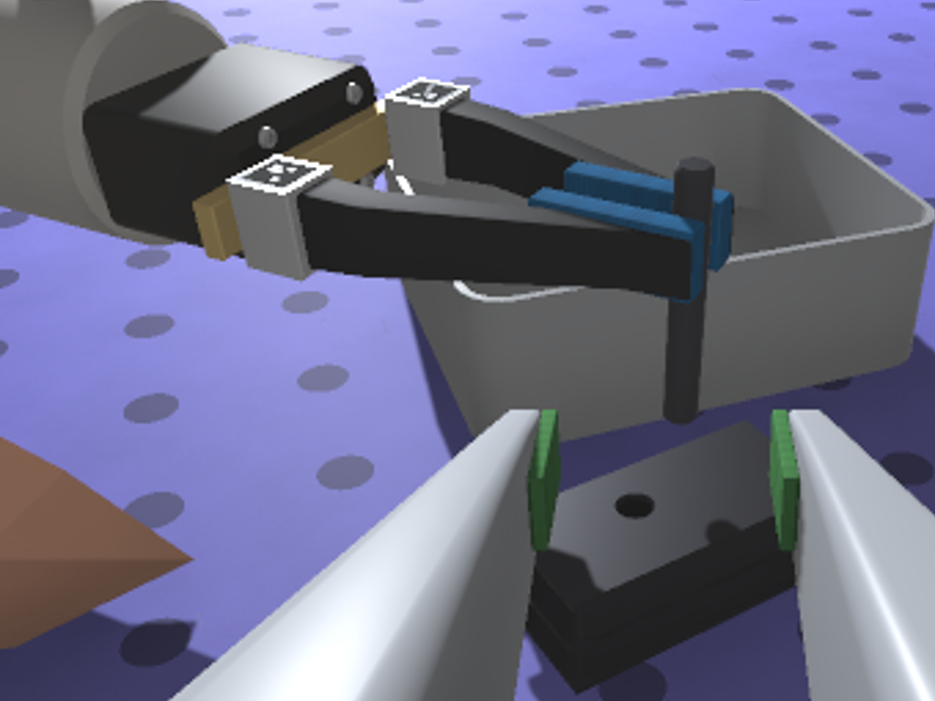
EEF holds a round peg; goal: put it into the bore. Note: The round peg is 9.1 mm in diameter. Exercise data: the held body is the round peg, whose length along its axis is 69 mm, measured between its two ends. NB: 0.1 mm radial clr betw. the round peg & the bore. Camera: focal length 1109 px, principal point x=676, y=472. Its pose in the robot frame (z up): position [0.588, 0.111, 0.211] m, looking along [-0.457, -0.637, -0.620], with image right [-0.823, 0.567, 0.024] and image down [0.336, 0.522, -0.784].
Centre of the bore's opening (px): x=635, y=505
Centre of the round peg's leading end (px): x=680, y=416
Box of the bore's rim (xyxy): [616, 494, 653, 517]
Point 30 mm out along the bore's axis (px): x=635, y=408
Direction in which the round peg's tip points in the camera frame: [-0.05, 0.78, 0.63]
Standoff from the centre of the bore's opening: 13.9 mm
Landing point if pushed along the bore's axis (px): x=678, y=459
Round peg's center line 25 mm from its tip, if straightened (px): x=682, y=333
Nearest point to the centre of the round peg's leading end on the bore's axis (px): x=635, y=462

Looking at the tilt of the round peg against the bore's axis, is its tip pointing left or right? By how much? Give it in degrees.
1 degree left

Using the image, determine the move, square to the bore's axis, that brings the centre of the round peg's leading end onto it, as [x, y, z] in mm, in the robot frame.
[20.2, 9.9, 0.0]

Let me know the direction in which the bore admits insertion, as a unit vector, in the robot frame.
[0.00, 0.00, -1.00]

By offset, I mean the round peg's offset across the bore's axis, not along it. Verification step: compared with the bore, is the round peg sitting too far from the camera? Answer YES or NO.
YES

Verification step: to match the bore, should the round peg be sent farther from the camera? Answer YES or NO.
NO

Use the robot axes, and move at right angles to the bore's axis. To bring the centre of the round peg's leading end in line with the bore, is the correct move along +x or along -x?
+x

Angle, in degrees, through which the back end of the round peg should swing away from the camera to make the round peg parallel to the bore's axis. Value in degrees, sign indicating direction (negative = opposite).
1

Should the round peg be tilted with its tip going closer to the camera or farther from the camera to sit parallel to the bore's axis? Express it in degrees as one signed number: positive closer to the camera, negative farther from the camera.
1

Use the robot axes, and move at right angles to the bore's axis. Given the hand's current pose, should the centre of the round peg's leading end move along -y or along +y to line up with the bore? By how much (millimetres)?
9.9 mm +y

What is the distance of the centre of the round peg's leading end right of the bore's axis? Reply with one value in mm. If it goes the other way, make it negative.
11.1

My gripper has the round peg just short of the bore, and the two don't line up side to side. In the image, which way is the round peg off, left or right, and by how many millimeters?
Right, 11.1 mm
